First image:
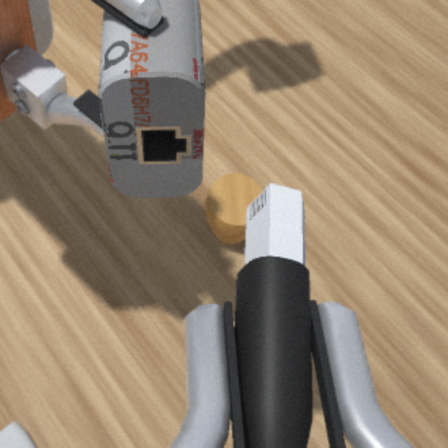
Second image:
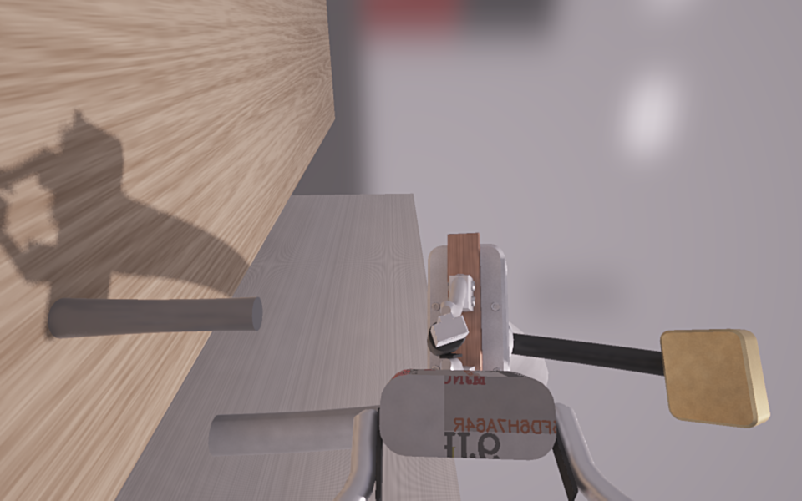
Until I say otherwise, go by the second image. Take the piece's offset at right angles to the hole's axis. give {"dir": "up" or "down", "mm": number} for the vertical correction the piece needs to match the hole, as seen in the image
{"dir": "down", "mm": 23}

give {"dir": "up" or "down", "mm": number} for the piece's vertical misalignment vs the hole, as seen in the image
{"dir": "up", "mm": 23}

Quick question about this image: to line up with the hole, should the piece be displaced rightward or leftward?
It should be displaced rightward.

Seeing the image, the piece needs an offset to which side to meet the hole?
The right

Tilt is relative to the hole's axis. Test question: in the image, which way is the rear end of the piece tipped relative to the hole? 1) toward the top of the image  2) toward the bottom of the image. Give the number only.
2

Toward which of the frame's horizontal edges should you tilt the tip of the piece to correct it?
Toward the bottom edge
